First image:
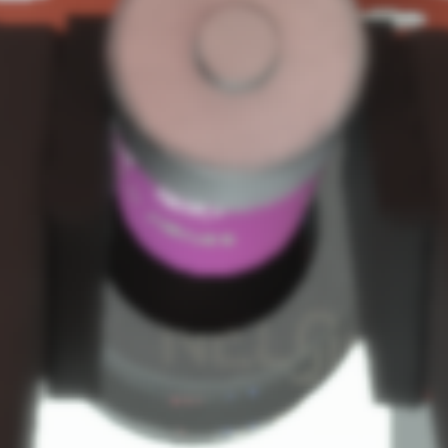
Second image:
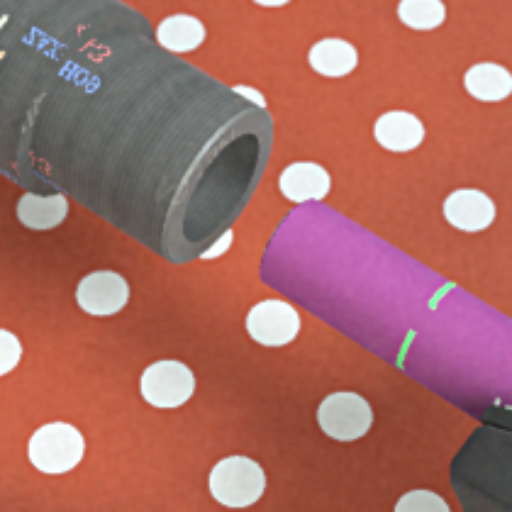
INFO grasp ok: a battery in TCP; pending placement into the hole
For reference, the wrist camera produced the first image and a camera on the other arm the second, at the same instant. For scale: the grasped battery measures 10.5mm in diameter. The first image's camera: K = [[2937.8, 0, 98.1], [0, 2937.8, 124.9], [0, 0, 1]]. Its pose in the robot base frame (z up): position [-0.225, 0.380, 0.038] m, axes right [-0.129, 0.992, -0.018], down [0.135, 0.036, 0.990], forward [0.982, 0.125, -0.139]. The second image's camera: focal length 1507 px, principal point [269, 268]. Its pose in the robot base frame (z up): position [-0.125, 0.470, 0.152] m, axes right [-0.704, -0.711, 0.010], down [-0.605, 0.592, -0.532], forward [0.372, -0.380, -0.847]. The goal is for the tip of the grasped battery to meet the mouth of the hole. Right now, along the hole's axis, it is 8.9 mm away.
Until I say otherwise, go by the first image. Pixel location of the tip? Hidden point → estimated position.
[213, 180]
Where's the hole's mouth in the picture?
[205, 221]
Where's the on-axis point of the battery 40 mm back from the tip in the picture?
[233, 65]
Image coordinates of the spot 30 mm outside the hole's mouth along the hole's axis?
[216, 155]
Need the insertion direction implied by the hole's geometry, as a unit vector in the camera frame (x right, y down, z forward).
[0.02, 0.14, 0.99]
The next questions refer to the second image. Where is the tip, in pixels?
[286, 238]
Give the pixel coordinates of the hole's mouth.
[221, 188]
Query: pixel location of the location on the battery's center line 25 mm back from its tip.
[485, 364]
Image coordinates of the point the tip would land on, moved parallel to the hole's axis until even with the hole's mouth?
[220, 197]
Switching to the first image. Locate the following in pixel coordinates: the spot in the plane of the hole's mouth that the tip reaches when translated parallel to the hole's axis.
[210, 198]
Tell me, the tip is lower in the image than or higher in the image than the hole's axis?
higher
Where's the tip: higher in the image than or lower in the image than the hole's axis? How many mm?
higher, 1 mm
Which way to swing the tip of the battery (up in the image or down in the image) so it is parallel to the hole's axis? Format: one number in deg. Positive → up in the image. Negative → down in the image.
0
